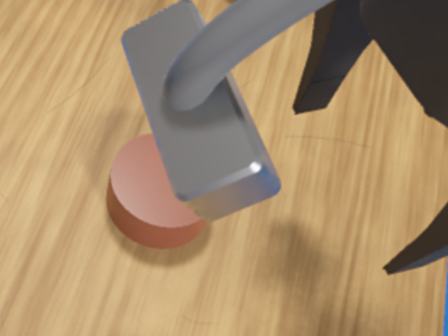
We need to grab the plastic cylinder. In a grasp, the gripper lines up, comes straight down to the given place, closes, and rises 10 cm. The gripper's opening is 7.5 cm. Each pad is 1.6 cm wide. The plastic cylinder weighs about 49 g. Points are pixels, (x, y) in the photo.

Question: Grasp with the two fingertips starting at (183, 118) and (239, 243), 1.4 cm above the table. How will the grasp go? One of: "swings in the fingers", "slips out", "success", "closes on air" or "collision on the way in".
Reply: slips out
